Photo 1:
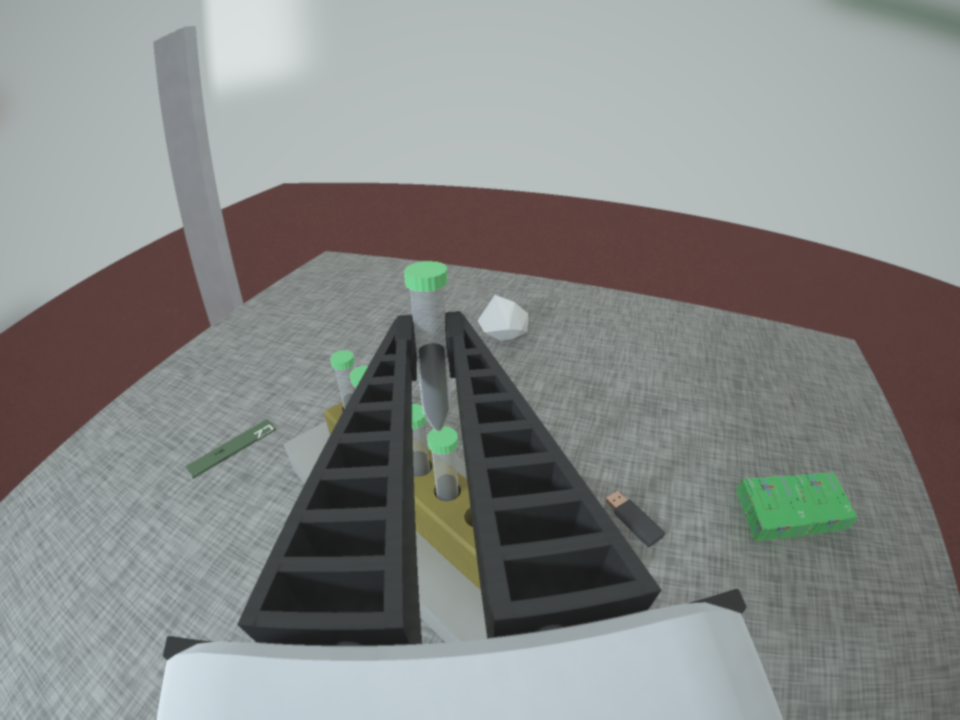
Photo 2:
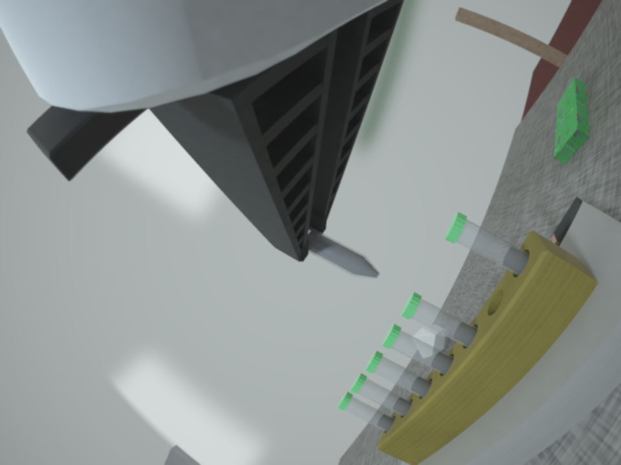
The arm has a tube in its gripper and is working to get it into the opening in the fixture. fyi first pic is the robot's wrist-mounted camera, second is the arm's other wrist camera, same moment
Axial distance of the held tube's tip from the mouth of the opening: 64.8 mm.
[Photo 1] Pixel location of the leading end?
(438, 430)

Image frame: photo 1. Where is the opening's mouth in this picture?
(478, 516)

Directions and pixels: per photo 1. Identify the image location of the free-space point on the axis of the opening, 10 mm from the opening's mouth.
(478, 505)

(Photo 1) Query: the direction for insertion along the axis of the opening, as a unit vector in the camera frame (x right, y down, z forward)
[0.01, 0.83, 0.56]

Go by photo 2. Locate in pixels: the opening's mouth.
(495, 302)

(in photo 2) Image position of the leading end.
(379, 276)

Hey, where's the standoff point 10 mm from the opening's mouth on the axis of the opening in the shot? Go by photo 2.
(480, 294)

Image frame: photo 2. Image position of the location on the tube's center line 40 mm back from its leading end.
(313, 241)

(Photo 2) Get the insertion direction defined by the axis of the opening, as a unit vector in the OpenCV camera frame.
[0.85, 0.44, -0.29]

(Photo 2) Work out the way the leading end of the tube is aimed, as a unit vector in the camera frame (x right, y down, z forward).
[0.85, 0.44, -0.29]

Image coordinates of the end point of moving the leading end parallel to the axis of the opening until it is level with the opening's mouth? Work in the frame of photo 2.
(484, 331)

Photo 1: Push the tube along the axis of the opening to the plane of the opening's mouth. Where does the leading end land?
(447, 516)

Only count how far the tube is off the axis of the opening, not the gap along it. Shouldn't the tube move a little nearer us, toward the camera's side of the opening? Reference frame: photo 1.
Yes

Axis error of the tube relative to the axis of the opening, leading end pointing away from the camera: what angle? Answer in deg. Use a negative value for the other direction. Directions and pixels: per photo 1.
0
